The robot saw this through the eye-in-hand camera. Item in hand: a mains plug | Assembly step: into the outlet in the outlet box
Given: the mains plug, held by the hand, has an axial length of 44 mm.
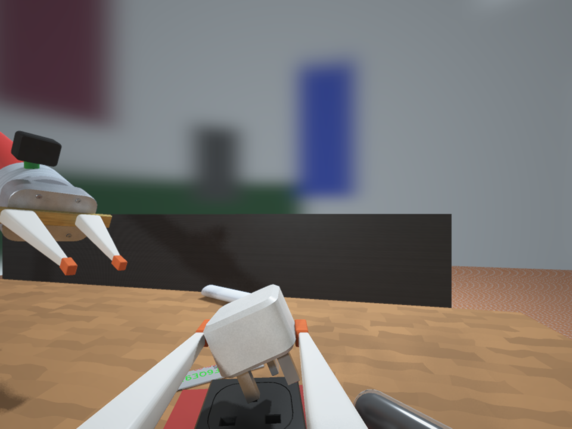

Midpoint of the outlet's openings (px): [251, 405]
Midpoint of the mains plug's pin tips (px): [275, 379]
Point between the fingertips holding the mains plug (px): [255, 326]
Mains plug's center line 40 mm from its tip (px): [246, 310]
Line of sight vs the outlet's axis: 54°
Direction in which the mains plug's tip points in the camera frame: [0.40, 0.91, -0.05]
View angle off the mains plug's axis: 64°
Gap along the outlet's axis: 13 mm
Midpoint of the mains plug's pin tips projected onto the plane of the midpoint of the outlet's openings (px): [275, 402]
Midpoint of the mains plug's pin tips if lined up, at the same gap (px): [251, 382]
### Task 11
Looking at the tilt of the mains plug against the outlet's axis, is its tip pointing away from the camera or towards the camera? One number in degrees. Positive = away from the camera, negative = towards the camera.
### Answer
-5
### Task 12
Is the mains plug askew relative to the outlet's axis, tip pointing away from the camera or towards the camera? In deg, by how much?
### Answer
Towards, 5°
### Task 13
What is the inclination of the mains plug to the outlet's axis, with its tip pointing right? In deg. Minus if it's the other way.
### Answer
23
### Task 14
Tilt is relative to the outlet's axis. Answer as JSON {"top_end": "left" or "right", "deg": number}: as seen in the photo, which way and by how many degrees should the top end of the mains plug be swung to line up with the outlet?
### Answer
{"top_end": "right", "deg": 23}
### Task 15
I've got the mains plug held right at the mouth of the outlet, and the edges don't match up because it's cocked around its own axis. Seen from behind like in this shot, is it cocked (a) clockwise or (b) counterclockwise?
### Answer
a
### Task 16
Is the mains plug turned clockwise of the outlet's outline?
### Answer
Yes.
